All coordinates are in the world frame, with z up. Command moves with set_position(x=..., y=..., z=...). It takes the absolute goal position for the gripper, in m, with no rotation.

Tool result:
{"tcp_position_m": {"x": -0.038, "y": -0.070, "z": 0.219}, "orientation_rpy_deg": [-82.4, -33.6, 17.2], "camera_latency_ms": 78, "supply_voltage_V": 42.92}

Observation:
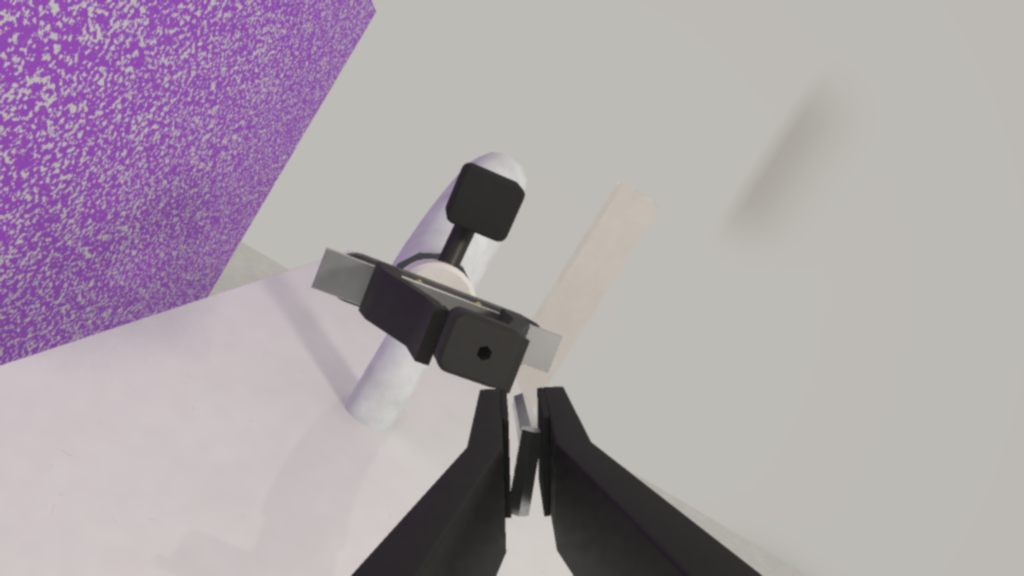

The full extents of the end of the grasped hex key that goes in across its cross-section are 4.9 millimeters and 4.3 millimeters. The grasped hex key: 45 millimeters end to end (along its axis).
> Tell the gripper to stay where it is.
set_position(x=-0.038, y=-0.070, z=0.219)
